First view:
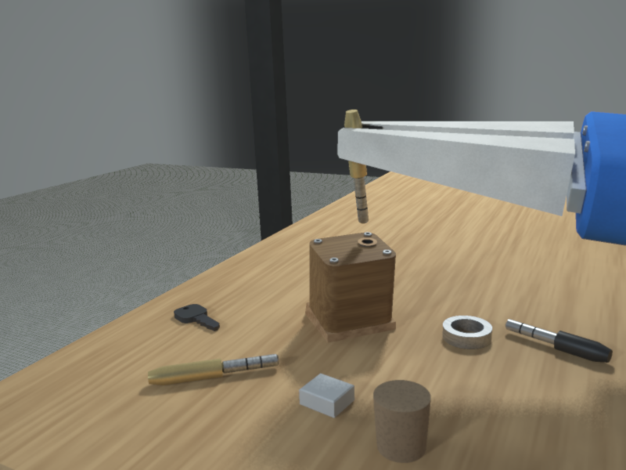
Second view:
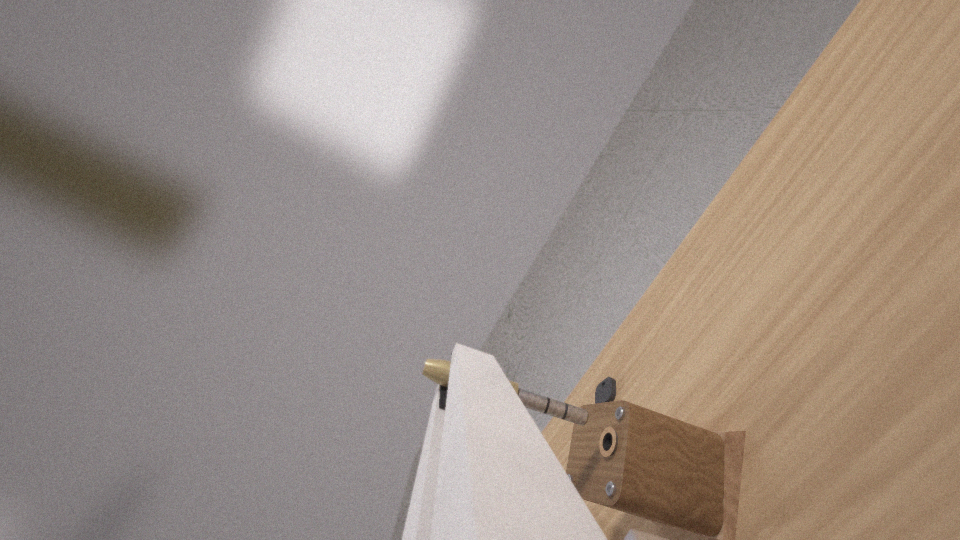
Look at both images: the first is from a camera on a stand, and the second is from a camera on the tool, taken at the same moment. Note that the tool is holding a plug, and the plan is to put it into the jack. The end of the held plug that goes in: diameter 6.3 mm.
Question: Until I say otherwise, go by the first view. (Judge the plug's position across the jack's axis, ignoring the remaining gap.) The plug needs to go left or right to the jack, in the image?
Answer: Right
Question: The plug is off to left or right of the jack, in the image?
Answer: Left
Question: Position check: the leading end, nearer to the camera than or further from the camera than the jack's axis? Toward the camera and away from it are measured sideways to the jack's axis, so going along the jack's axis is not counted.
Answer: Further
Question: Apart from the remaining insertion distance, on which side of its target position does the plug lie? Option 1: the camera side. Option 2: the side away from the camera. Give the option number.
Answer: 2
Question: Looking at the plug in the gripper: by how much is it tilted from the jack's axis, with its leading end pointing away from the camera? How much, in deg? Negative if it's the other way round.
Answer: 3
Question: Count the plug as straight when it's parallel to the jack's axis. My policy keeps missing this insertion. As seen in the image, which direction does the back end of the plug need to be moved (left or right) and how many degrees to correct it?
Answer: Right, 8 degrees
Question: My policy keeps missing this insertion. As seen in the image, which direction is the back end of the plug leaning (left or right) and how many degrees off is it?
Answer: Left, 8 degrees
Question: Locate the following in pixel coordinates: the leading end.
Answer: (363, 222)
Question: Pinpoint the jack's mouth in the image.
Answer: (367, 241)
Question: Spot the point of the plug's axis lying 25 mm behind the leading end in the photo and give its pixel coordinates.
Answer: (359, 183)
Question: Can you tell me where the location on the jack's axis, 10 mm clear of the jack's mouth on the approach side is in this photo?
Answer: (368, 226)
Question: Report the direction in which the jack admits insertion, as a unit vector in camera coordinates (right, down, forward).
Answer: [0.00, 0.92, 0.40]
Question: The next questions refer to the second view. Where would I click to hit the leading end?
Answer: (586, 418)
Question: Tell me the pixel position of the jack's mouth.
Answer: (607, 441)
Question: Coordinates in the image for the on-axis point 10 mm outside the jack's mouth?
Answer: (585, 434)
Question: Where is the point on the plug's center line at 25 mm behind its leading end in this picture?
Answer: (526, 399)
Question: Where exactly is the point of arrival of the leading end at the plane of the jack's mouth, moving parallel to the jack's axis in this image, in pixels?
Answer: (609, 426)
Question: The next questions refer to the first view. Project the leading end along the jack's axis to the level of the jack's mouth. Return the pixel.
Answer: (363, 237)
